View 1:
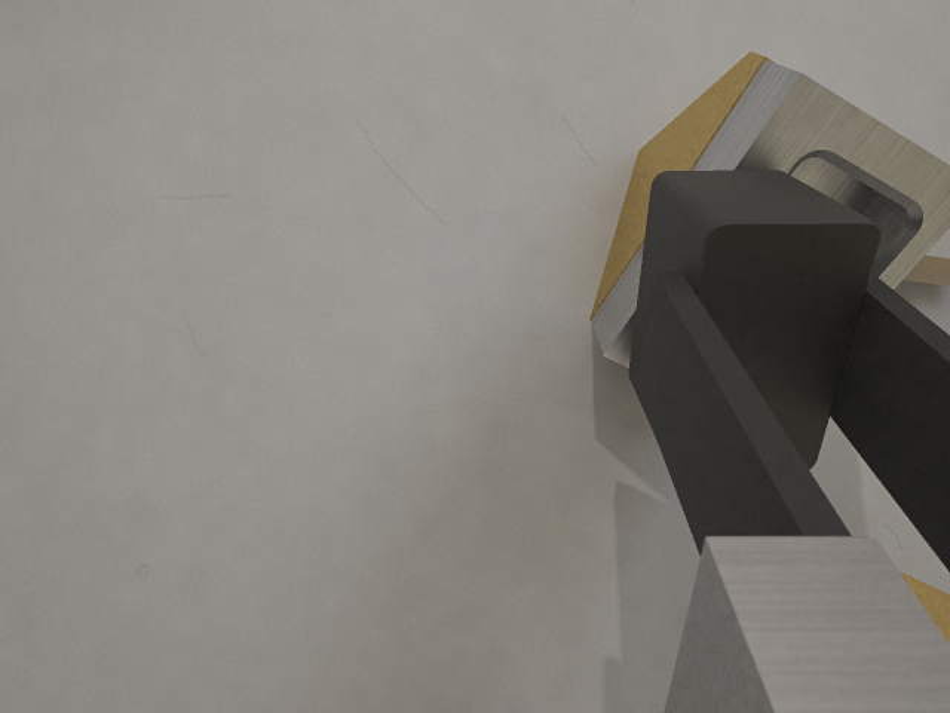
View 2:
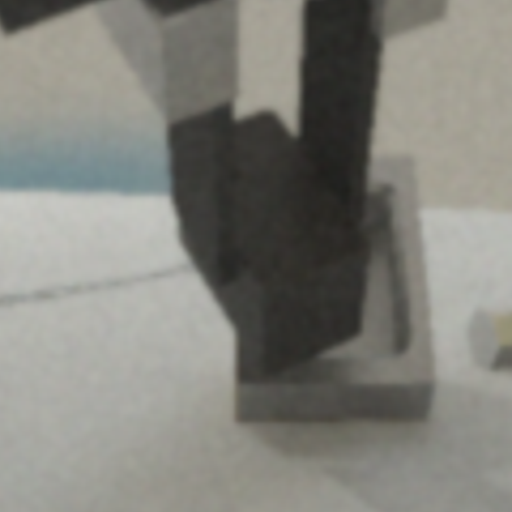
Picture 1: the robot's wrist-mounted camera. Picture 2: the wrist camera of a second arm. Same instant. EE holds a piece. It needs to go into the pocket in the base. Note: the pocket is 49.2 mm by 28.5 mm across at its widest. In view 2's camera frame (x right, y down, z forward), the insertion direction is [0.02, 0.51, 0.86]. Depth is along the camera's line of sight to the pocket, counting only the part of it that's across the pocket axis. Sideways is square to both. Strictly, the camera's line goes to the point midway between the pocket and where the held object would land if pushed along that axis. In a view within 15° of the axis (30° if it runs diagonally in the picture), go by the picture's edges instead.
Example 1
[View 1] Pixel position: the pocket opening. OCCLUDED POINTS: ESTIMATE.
[787, 285]

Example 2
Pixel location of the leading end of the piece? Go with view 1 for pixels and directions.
[703, 284]

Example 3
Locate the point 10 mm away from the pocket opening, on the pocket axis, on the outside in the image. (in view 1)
[807, 305]

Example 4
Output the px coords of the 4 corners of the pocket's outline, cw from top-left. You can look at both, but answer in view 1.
[813, 153], [920, 216], [766, 393], [668, 347]

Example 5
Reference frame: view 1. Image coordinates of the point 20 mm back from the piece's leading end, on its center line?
[736, 325]

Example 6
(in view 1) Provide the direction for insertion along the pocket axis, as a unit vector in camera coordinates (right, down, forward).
[0.00, -0.51, 0.86]

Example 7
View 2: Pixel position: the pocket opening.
[340, 266]

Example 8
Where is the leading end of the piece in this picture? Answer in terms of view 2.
[267, 283]

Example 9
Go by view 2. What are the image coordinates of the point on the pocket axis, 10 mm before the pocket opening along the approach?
[343, 242]

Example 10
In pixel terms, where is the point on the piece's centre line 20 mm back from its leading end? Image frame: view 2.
[268, 232]

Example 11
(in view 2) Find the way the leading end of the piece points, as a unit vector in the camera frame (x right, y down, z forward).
[0.02, 0.55, 0.83]

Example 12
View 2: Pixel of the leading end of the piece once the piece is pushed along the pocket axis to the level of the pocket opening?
[267, 291]

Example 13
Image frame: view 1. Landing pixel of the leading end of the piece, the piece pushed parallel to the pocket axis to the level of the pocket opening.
[698, 278]

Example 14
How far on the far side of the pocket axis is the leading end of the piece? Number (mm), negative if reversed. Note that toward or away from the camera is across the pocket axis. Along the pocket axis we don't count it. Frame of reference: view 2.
-9

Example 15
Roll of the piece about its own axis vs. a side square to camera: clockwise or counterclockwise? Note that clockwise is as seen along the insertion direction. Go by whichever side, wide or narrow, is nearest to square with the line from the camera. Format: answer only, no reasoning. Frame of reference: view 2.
Counterclockwise

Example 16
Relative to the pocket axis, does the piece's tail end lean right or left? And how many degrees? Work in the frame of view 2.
0 degrees

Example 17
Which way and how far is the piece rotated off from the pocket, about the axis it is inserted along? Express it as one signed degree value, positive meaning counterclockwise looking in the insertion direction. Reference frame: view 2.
+27°

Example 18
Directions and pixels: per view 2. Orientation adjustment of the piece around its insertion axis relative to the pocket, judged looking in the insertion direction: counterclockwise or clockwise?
clockwise

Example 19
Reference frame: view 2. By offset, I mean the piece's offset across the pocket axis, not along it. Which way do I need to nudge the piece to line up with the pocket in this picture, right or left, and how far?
Right, 18 mm

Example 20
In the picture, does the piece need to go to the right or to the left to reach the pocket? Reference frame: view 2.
It needs to go to the right.

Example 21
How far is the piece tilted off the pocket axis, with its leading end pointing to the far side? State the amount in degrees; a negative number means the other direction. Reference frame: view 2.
-3

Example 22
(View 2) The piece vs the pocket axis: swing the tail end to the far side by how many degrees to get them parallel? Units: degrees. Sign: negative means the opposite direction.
-3
